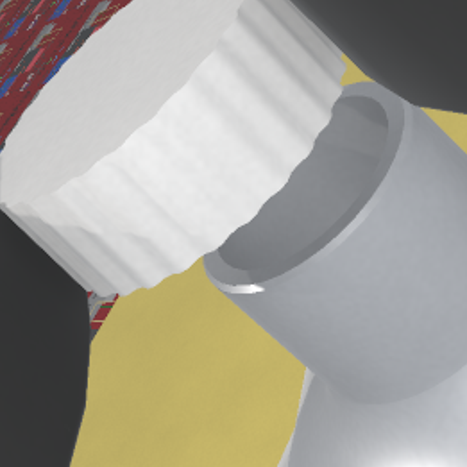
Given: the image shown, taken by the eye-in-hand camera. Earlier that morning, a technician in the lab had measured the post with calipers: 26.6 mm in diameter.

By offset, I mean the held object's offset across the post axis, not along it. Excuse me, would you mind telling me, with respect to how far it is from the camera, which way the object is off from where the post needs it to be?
Too near the camera
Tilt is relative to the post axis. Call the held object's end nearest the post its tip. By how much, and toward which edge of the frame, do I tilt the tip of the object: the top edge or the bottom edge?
3° toward the top edge
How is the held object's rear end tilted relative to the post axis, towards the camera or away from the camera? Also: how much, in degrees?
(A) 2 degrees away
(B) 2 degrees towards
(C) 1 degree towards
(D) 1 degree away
A
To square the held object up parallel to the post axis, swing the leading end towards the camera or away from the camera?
away
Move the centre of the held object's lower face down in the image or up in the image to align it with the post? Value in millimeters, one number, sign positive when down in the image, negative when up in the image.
-4.7
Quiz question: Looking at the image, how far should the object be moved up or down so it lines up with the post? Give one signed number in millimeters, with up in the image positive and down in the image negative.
+4.7 mm
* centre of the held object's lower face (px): (203, 159)
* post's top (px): (298, 180)
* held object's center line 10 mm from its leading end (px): (130, 85)
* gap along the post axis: 11.4 mm
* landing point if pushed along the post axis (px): (286, 235)
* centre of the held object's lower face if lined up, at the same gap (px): (219, 106)
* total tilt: 3 degrees
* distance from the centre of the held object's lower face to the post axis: 7.6 mm
